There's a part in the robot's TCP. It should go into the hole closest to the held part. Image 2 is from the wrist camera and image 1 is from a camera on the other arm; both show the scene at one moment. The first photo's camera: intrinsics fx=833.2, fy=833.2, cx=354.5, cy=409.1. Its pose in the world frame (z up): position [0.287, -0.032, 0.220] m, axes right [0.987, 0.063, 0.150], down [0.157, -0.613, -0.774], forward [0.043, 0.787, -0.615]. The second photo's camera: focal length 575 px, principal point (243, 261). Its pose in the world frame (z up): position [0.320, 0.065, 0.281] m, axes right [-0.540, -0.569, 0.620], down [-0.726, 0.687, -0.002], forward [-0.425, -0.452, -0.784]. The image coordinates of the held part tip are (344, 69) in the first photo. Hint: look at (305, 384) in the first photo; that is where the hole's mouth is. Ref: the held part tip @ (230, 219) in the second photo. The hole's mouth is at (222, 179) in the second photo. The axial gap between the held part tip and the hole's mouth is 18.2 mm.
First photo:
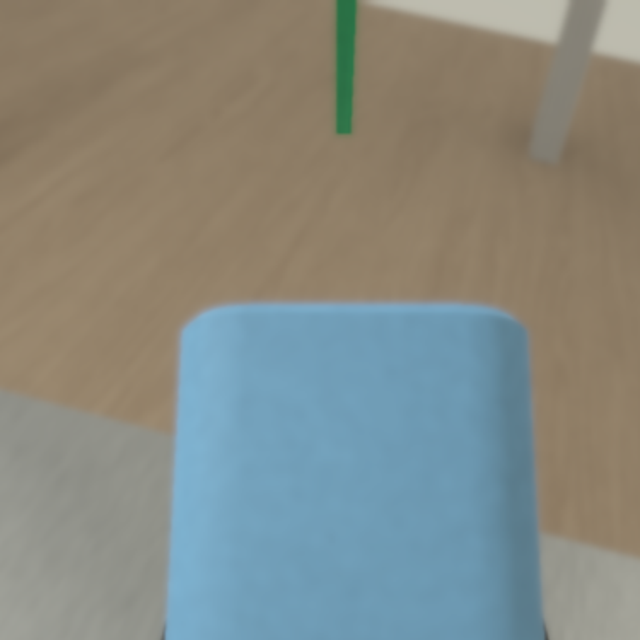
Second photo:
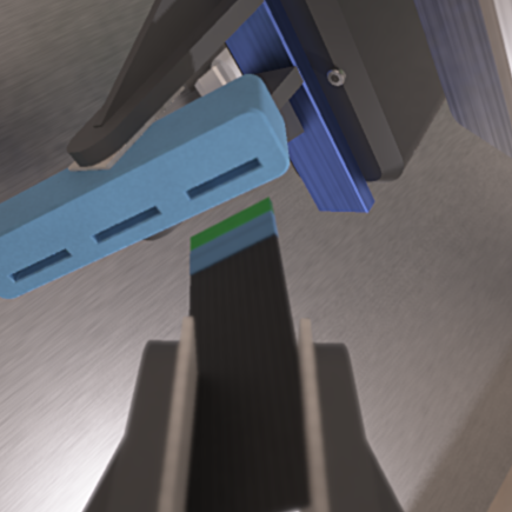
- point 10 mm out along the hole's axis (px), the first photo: (308, 224)
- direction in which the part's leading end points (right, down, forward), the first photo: [0.00, 0.98, -0.18]
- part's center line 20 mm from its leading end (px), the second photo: (236, 300)
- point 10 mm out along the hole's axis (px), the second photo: (221, 208)
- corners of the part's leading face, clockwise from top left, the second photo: (190, 237), (268, 196), (272, 201), (193, 241)
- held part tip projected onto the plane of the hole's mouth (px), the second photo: (231, 163)
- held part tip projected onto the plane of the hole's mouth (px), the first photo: (343, 367)

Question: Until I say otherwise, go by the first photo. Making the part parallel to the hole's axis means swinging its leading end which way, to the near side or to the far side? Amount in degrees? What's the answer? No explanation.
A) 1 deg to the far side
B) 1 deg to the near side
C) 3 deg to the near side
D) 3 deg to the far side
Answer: C

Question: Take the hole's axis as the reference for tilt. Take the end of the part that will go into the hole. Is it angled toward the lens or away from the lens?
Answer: Away from the lens

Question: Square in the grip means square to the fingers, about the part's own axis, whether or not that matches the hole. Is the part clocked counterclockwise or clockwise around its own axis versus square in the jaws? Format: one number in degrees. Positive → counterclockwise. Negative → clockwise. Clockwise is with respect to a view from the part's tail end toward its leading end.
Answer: +30

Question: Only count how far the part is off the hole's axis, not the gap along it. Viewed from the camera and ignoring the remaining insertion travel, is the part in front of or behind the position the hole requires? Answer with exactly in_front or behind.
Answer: in_front

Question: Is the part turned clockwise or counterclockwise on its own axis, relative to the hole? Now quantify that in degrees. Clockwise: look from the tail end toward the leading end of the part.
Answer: 1 deg counterclockwise

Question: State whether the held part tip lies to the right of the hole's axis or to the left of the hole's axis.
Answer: right

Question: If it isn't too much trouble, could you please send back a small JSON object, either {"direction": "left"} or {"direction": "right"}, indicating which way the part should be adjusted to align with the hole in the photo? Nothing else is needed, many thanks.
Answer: {"direction": "left"}

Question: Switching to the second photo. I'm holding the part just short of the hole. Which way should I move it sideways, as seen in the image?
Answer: Left.
